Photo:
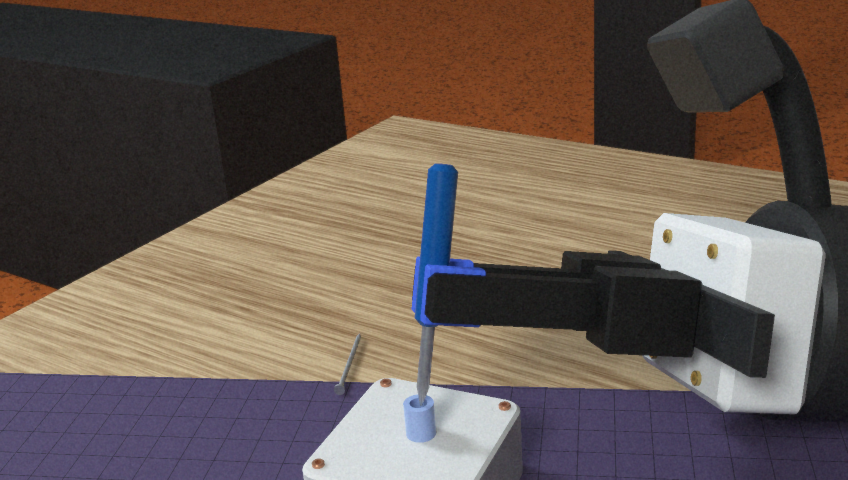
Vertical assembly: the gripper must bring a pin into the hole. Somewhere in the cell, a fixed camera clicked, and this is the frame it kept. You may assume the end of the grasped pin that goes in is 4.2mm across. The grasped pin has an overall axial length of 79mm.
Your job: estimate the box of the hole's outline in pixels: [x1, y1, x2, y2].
[409, 397, 427, 408]
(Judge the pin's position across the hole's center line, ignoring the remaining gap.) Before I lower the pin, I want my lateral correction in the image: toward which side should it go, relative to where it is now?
The left.
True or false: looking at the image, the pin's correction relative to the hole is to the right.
False
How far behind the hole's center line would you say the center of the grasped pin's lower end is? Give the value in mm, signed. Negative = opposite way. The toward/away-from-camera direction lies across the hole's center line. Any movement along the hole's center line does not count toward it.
-2.1
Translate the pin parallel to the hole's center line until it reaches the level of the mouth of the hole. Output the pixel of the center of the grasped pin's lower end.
(421, 406)
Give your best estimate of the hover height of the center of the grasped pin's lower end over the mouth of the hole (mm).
0.3
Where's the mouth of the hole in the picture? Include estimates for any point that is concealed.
(418, 402)
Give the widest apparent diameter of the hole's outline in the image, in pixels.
18
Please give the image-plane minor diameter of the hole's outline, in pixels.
10
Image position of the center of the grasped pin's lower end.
(421, 405)
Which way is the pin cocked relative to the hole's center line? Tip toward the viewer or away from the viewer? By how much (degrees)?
17° toward
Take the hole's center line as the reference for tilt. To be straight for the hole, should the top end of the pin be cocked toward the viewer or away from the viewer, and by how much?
Toward the viewer, 17°
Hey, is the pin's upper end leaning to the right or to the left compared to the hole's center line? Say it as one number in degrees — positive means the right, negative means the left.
10
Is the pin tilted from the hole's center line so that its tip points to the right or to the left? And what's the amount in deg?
10° left
